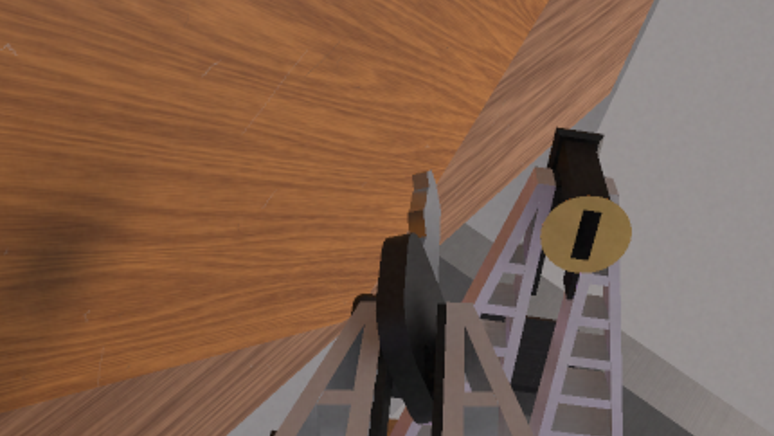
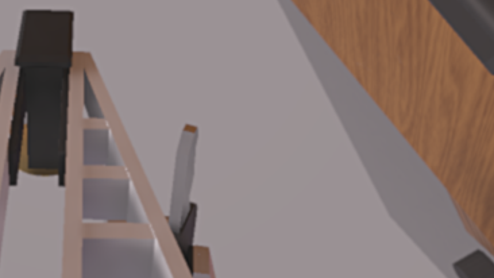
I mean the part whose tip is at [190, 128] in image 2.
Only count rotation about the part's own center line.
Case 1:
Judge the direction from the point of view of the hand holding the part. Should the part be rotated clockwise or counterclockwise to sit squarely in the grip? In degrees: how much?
clockwise, 15.5°
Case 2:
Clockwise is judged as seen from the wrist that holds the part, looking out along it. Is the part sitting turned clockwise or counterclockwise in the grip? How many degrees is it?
counterclockwise, 15.5°
